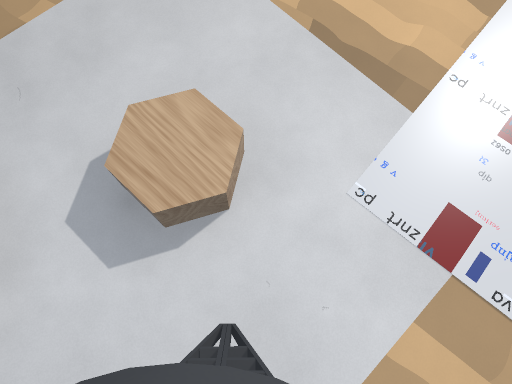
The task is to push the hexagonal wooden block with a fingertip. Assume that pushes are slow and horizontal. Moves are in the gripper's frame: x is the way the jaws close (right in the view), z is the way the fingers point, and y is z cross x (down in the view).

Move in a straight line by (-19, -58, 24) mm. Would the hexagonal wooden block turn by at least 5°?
No
